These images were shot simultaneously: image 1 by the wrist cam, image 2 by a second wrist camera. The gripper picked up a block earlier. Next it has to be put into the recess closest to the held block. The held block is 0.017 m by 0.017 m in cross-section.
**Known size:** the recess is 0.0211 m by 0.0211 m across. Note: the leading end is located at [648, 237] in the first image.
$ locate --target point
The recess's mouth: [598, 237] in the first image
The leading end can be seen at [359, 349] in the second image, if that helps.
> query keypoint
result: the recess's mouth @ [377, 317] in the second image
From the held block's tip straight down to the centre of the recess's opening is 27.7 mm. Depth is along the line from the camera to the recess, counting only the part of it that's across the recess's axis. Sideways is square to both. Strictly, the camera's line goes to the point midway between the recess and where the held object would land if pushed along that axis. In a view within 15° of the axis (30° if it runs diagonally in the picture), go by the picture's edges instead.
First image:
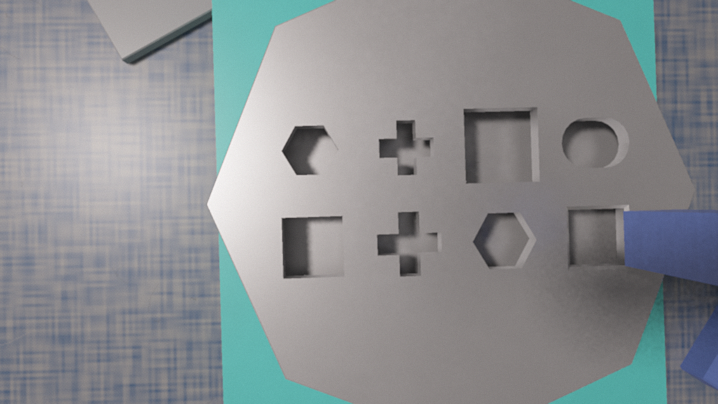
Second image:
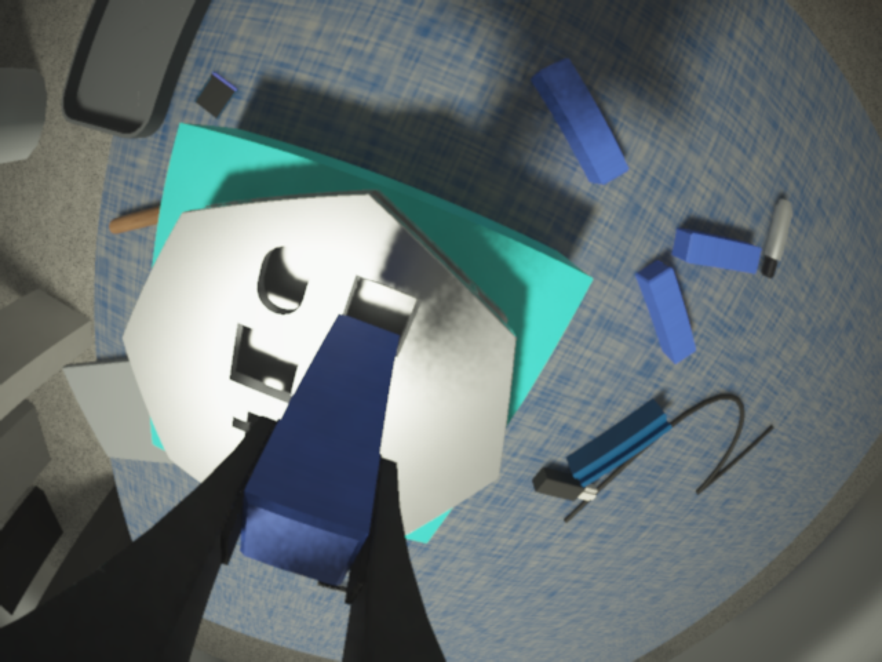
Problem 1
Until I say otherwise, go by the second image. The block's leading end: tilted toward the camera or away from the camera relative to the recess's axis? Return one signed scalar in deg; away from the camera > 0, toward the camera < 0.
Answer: 0
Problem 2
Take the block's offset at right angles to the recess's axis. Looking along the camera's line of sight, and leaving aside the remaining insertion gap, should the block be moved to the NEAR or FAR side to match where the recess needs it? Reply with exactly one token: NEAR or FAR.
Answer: FAR
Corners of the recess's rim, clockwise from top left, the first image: [569, 209], [625, 208], [627, 265], [571, 267]
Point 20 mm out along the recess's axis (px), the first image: [630, 241]
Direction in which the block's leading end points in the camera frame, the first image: [-0.04, 0.01, 1.00]
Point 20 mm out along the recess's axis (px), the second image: [368, 343]
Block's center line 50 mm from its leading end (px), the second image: [313, 488]
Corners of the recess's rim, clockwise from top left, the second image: [357, 278], [418, 301], [395, 353], [339, 332]
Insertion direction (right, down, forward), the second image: [-0.02, -0.41, 0.91]
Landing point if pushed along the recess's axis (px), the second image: [373, 311]
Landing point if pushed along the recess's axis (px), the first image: [602, 232]
